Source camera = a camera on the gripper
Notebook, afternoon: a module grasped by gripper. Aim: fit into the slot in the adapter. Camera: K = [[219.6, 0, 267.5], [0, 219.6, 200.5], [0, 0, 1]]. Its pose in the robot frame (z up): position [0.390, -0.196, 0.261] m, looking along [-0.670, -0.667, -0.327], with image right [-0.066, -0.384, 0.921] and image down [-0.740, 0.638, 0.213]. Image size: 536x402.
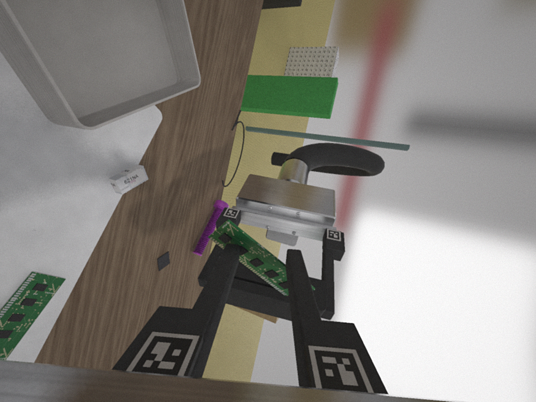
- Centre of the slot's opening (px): (257, 282)
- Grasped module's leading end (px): (248, 267)
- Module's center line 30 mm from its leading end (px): (271, 257)
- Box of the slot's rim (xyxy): [214, 271, 301, 295]
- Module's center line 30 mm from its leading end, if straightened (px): (248, 244)
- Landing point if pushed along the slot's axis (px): (248, 281)
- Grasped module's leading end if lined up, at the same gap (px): (257, 268)

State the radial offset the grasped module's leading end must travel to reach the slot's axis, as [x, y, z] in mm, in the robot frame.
[-0.9, -1.9, 6.7]

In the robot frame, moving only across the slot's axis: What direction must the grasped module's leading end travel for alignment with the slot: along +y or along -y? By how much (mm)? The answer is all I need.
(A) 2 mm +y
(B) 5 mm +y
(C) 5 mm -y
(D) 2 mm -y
D

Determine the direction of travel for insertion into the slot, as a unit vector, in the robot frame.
[-0.99, 0.00, -0.13]

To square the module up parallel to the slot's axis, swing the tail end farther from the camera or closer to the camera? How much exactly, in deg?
Farther, 14 degrees

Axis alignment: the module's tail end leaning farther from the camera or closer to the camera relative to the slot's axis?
Closer

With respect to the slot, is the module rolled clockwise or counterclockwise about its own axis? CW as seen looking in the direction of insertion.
Clockwise

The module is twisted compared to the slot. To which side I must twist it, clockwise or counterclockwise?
Counterclockwise

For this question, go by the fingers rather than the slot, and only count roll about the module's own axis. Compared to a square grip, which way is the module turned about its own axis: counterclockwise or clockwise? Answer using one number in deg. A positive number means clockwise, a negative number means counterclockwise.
21

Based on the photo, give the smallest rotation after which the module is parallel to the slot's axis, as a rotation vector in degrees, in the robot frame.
[0, 33, 1]
